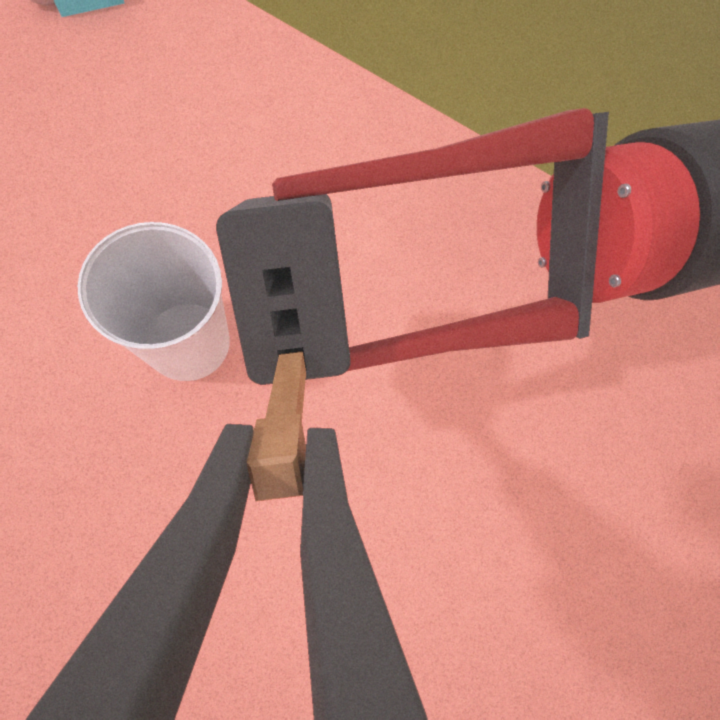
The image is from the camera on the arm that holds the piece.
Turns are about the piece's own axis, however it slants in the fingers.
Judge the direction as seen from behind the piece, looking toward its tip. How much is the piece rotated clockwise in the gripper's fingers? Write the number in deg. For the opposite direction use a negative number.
-11.1
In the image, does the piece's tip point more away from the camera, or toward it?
Away
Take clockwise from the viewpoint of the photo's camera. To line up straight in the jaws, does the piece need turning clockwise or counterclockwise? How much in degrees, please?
Clockwise, 11.1°
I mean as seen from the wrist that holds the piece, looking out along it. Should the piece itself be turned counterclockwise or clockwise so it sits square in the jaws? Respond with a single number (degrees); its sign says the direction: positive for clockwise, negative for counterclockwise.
11.1
